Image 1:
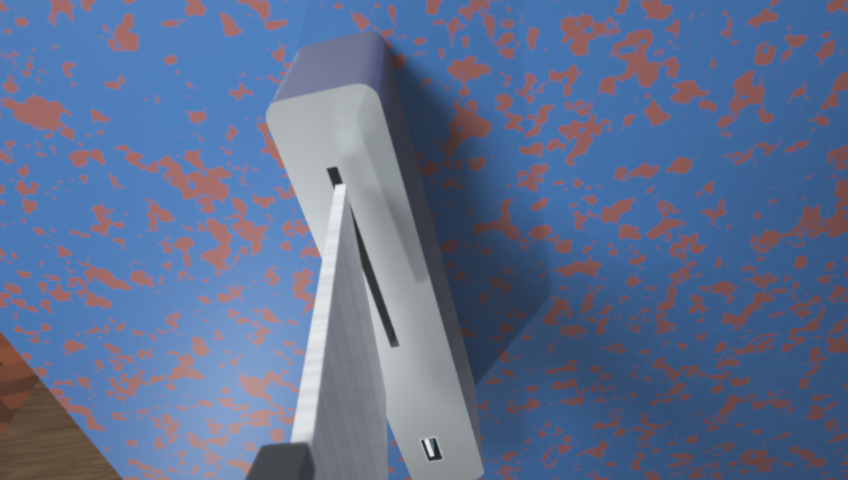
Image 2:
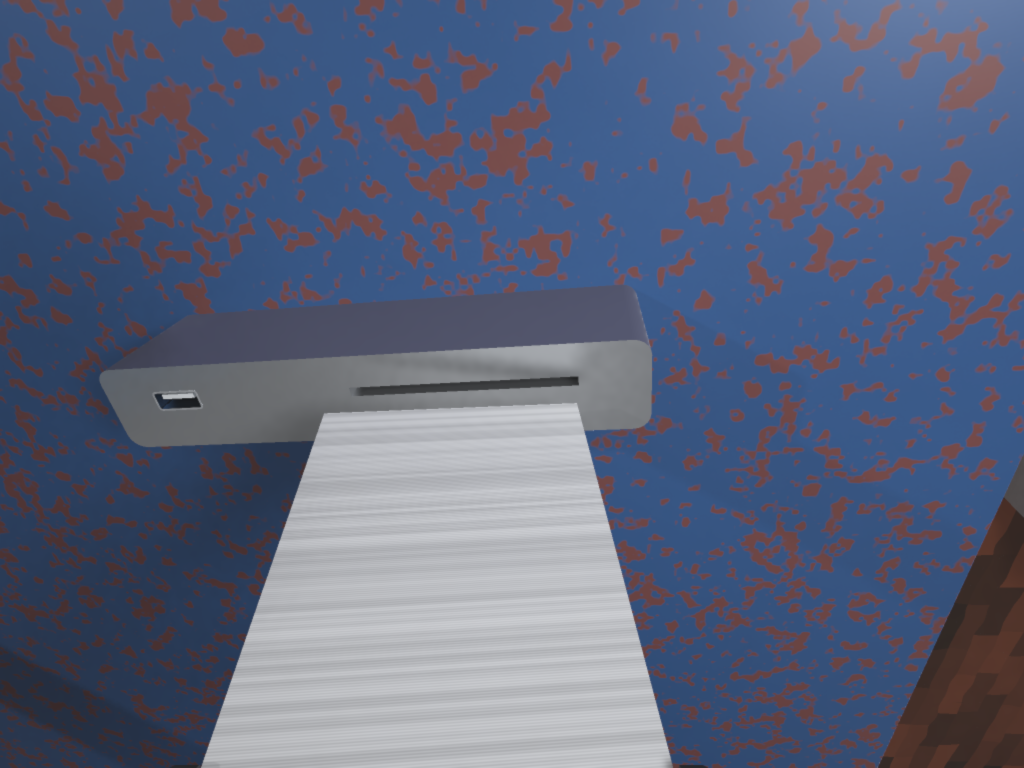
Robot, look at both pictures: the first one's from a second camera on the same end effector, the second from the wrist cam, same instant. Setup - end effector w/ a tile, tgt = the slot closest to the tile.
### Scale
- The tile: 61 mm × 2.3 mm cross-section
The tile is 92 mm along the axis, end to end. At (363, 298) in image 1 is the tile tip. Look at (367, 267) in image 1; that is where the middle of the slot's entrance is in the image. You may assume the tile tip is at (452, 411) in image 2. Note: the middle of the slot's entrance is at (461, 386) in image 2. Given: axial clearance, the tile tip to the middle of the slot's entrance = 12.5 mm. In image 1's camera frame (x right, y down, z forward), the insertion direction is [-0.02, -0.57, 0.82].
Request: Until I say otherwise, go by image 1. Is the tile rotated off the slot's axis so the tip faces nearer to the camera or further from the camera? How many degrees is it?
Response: further, 9.7°
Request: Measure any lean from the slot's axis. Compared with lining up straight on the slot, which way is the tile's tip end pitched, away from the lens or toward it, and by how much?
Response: Away from the lens, 9.7°
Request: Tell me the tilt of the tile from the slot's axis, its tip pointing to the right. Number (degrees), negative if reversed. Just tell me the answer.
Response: -2.1
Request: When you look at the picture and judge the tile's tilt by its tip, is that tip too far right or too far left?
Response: The tip is too far left.
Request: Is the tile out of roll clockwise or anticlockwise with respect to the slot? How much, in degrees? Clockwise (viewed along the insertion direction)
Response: clockwise, 6.1°
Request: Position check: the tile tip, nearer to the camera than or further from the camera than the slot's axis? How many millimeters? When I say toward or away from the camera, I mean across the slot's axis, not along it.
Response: further, 0.1 mm
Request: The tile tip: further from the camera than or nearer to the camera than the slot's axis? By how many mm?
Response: further, 0.1 mm
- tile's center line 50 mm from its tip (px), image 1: (357, 454)
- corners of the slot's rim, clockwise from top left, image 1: (326, 168), (337, 166), (399, 346), (391, 347)
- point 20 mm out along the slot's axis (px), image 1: (361, 319)
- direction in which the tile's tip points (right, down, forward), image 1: [-0.08, -0.43, 0.90]
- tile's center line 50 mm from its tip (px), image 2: (445, 586)
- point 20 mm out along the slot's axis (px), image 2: (446, 429)
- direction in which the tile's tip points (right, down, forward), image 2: [-0.07, -0.57, 0.82]
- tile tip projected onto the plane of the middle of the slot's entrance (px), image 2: (461, 386)
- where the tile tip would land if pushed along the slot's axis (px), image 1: (366, 267)
